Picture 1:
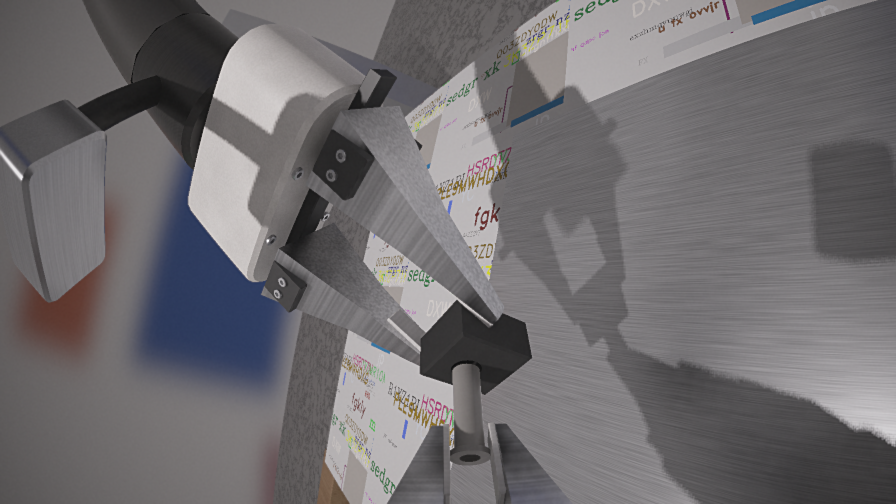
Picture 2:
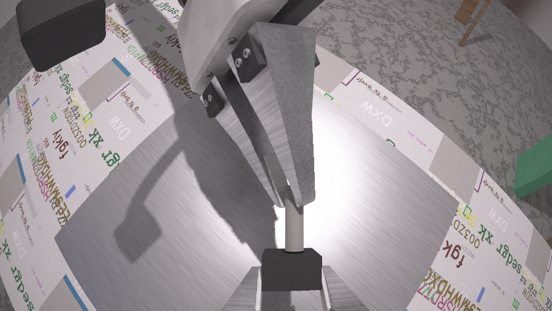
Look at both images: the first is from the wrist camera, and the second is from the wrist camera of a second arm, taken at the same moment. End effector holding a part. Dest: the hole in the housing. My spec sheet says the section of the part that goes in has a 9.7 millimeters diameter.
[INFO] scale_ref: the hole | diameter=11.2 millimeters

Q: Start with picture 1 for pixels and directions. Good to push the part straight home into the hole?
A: Yes. It's lined up and straight, so guide it straight in.
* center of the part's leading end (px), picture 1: (466, 371)
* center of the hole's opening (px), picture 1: (466, 369)
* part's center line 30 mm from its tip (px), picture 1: (469, 447)
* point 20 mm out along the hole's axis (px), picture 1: (469, 418)
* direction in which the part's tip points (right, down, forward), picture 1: [-0.01, -0.63, 0.78]
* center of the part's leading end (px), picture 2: (294, 250)
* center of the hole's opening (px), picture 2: (293, 252)
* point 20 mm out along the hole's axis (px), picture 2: (293, 214)
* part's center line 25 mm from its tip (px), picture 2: (294, 202)
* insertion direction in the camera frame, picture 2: [0.00, 0.97, -0.24]
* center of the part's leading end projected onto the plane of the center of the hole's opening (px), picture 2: (294, 252)
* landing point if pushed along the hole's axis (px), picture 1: (465, 369)
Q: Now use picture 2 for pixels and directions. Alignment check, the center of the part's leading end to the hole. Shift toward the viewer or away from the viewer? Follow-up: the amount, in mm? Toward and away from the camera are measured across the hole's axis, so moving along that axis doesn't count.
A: 0 mm
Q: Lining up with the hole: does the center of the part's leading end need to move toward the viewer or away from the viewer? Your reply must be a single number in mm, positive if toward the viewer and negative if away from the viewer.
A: 0
